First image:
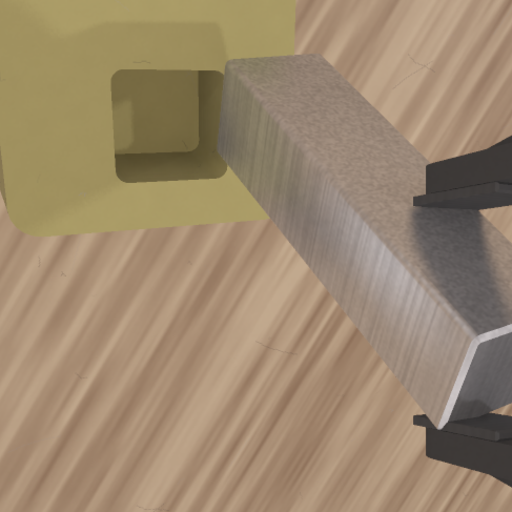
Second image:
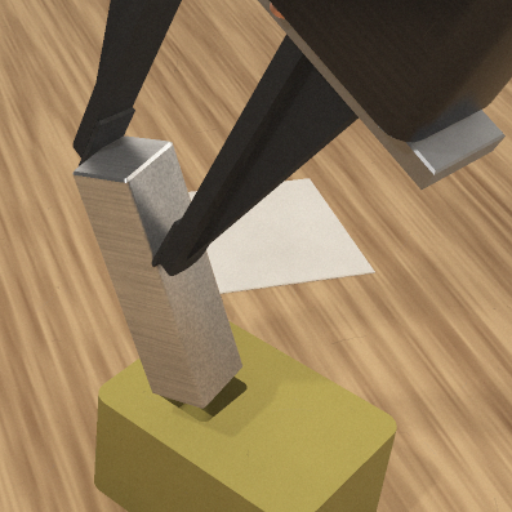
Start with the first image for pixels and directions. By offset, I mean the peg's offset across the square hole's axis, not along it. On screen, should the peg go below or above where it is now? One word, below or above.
below
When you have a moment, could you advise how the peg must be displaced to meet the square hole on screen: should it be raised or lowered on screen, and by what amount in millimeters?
Lowered, 7 mm
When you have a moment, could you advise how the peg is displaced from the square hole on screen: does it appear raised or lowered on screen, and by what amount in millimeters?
Raised, 7 mm
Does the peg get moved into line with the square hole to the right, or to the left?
left
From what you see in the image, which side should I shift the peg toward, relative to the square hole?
The left
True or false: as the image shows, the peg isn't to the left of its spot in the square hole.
True
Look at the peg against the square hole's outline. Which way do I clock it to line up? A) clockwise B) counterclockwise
A
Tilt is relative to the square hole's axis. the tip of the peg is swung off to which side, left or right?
left
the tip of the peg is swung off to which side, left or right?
left
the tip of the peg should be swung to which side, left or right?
right
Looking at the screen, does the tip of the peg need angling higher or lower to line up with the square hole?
Lower
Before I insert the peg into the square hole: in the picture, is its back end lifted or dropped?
Dropped
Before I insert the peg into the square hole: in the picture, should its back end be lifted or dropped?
Lifted
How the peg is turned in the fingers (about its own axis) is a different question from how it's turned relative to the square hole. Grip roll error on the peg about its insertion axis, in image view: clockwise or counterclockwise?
counterclockwise
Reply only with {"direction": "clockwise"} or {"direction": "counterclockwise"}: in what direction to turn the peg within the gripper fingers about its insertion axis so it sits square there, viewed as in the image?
{"direction": "clockwise"}
